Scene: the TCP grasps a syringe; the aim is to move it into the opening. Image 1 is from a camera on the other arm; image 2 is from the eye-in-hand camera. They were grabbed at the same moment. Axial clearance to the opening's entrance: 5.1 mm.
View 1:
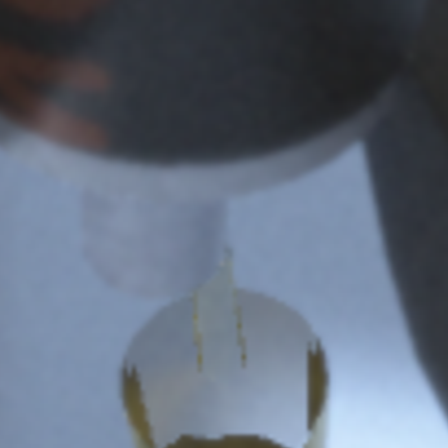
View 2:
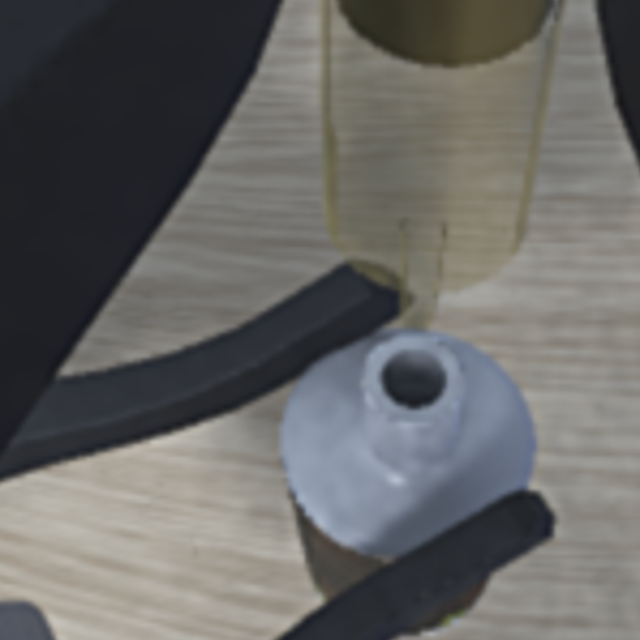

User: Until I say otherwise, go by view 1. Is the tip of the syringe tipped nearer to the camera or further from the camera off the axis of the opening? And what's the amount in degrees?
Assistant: nearer, 5°
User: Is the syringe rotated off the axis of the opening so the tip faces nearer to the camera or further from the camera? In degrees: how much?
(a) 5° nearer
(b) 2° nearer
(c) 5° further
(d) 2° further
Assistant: a
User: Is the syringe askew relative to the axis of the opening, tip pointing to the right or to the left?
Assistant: left
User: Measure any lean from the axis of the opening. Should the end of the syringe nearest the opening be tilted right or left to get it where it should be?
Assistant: right
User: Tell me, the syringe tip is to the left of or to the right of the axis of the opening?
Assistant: right
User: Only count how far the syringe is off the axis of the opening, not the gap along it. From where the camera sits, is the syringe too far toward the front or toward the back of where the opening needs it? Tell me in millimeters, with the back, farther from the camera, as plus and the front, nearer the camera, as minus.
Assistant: +3 mm
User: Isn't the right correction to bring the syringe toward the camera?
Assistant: Yes
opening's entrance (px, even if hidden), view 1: [153, 241]
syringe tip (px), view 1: [209, 255]
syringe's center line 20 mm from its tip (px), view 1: [223, 372]
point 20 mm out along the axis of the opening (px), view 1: [146, 380]
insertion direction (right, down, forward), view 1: [0.09, -0.78, -0.62]
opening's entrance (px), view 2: [413, 379]
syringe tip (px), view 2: [417, 318]
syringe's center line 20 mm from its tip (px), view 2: [425, 214]
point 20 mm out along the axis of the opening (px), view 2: [419, 312]
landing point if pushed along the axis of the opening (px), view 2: [416, 334]
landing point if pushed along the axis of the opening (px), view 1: [213, 214]
